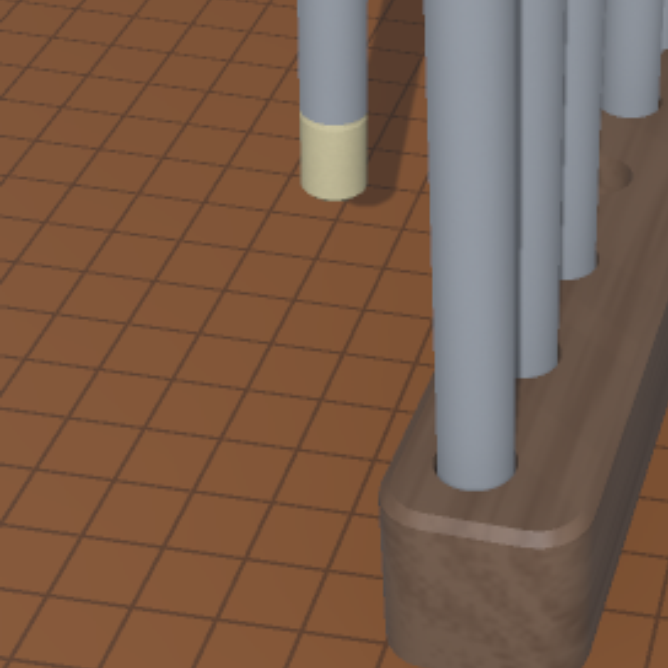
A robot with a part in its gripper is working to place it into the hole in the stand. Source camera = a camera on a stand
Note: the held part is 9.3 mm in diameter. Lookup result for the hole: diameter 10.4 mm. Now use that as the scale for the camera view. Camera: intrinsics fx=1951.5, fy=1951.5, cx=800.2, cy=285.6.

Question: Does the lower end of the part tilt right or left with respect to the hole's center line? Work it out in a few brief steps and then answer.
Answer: Lower end at [334, 187]
20 mm back along its center line: [333, 67]
If it were straight, that would be at [326, 68]
The difference has a component of 6.5 px right
At about 7.37 px/mm, that's 6.5 / 7.37 = 0.9 mm
Its upper end leans asin(0.9 / 20) = 3° that way, so its lower end points left
=> left
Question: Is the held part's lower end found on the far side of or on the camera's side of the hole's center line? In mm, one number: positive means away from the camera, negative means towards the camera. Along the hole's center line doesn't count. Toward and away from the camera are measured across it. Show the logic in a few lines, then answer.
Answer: Lower end at [334, 187], hole at [597, 174]
Gap along the axis ≈ 0.3 mm
Pushed straight in, it lands at [334, 189]
Its miss has a component of 13.8 px towards the camera
Scale that way ≈ 3.79 px/mm
Offset = 13.8 / 3.79 = 3.6 mm
=> -3.6
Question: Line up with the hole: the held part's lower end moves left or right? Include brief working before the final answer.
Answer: Lower end at [334, 187], hole at [597, 174]
Gap along the axis ≈ 0.3 mm
Pushed straight in, it lands at [334, 189]
Its miss has a component of 263.6 px left
Scale that way ≈ 6.86 px/mm
Offset = 263.6 / 6.86 = 38.4 mm
=> right
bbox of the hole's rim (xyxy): [563, 155, 632, 193]
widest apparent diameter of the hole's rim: 69 px
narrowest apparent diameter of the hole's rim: 38 px
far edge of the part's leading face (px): [335, 174]
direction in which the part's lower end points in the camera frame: [-0.13, 0.81, 0.57]
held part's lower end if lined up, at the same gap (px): [597, 172]
